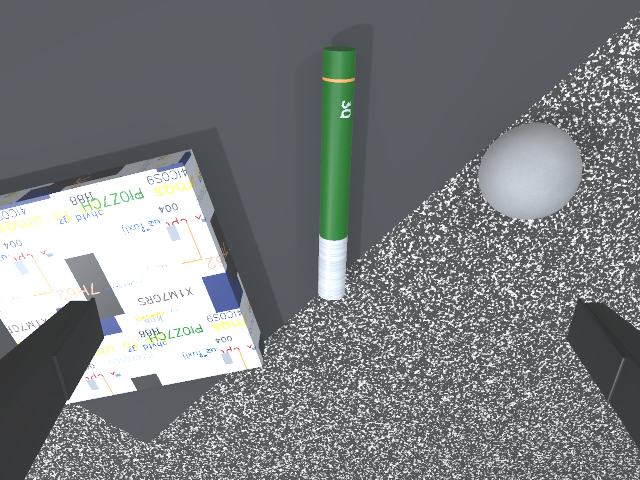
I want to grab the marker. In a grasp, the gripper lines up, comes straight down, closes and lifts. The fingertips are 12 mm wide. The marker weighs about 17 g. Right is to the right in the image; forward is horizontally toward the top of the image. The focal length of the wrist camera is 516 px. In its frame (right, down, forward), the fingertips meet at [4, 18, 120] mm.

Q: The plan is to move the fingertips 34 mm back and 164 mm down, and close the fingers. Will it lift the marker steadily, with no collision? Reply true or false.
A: true
